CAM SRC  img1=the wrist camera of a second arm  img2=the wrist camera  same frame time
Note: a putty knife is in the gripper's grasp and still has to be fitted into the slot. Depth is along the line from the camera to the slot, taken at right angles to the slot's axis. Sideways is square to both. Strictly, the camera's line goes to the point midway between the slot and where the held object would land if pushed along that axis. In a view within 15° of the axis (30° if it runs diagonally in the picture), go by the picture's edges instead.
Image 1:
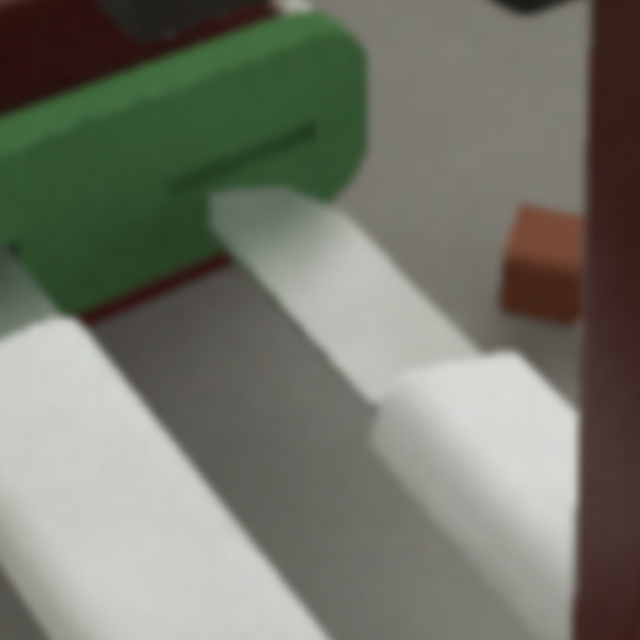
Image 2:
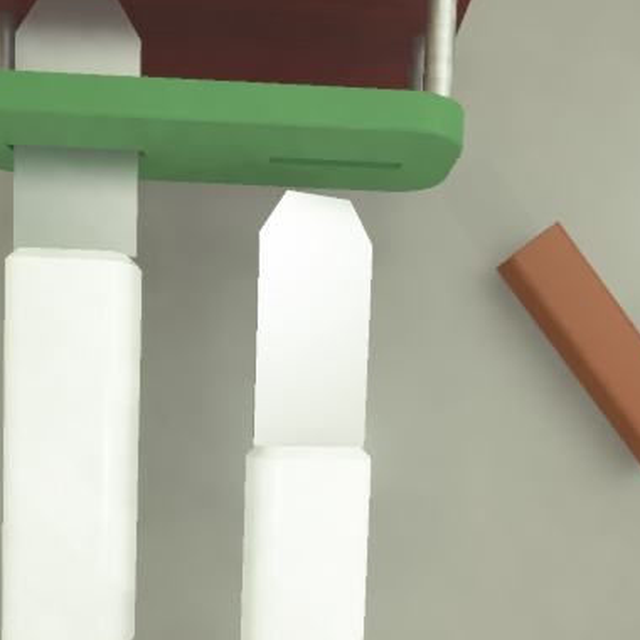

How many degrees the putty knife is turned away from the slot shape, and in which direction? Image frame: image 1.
21° clockwise
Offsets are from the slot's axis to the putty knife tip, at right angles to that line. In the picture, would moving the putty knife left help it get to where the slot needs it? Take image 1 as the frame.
No
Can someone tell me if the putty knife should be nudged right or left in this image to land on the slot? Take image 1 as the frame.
It should be nudged right.
